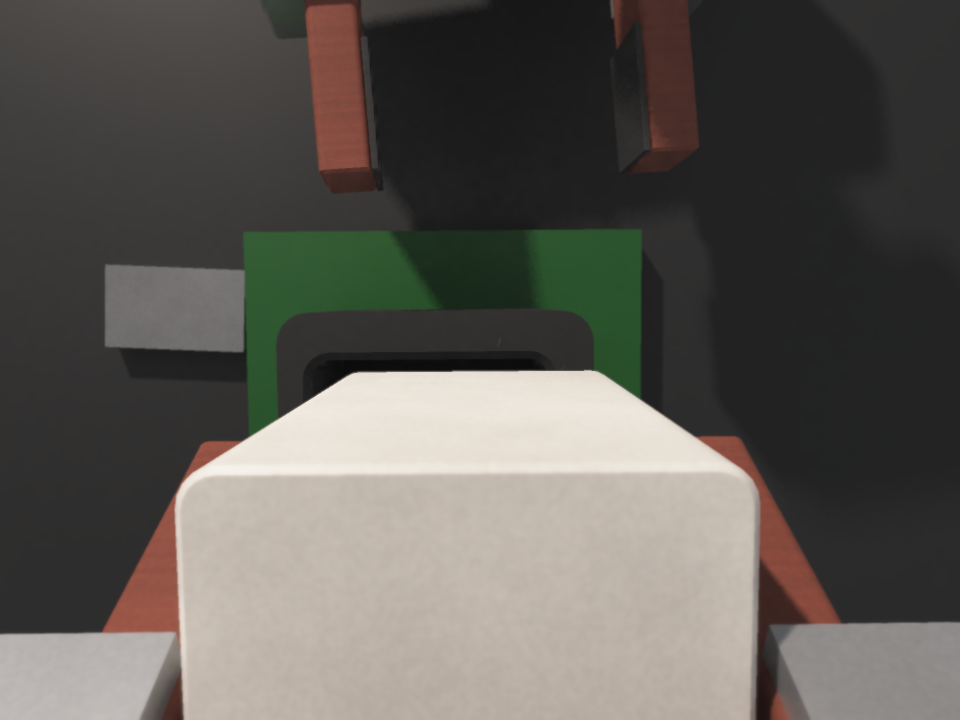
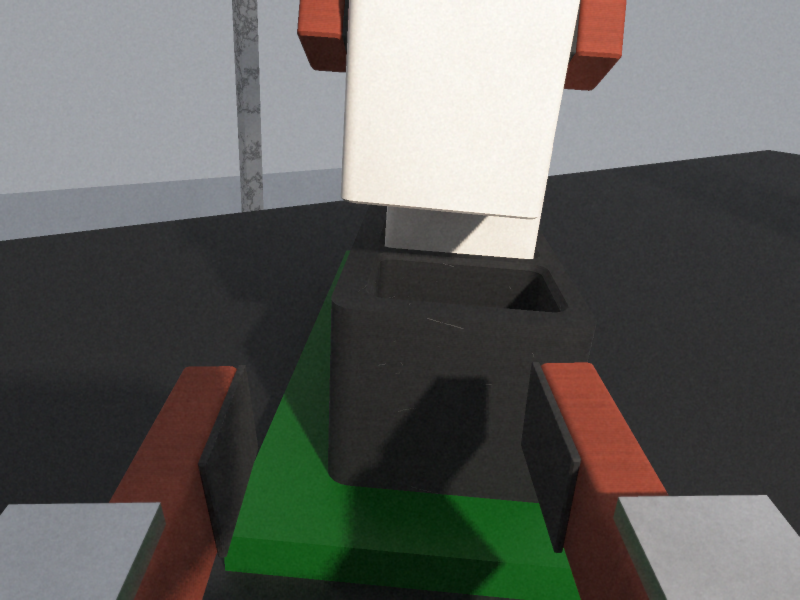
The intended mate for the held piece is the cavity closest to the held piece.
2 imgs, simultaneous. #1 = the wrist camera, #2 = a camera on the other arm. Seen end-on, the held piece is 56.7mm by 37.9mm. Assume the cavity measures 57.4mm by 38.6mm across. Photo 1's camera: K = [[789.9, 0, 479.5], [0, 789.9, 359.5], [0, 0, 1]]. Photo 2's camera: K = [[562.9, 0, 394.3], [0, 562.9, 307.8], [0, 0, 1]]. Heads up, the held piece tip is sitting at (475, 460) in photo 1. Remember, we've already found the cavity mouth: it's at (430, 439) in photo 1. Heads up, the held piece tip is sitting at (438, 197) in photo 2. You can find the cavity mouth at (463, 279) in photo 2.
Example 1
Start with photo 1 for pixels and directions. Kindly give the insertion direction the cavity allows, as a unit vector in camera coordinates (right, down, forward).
[-0.01, -0.07, 1.00]
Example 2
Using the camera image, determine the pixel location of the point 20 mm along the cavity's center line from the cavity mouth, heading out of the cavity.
(426, 454)
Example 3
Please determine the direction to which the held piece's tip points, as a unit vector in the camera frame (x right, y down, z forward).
[0.00, -0.09, 1.00]
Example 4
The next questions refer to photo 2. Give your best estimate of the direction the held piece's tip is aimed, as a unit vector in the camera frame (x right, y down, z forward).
[-0.08, 0.91, 0.40]
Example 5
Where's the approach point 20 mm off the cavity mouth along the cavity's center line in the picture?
(471, 219)
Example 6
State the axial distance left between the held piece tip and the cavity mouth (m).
0.0262 m
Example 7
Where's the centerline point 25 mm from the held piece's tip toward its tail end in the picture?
(448, 112)
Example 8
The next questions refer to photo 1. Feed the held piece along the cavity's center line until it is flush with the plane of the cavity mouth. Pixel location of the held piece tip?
(475, 439)
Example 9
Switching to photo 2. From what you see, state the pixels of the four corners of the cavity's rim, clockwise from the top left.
(381, 253), (541, 266), (564, 310), (370, 294)
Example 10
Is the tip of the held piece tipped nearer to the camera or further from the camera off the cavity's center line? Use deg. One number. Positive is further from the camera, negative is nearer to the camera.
-0.8
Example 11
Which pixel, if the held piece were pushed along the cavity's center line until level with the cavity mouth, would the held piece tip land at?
(430, 276)
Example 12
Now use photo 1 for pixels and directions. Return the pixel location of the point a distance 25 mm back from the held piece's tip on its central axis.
(474, 490)
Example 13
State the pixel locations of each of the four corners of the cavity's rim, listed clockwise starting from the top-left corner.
(310, 361), (548, 358), (548, 515), (314, 518)
